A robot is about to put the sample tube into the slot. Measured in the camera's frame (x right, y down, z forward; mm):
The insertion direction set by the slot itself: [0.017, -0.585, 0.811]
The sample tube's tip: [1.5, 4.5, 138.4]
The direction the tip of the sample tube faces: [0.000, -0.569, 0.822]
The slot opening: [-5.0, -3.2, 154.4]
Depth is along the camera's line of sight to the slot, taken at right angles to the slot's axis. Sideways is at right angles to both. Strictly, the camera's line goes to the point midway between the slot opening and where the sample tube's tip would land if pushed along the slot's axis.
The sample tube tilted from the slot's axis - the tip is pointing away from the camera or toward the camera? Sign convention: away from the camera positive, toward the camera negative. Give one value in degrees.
1
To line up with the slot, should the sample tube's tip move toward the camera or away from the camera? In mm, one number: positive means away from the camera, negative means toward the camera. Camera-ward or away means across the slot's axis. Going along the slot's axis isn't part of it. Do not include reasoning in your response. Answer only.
3.4
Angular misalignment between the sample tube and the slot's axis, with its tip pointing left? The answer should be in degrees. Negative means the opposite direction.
1
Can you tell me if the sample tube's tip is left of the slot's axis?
No
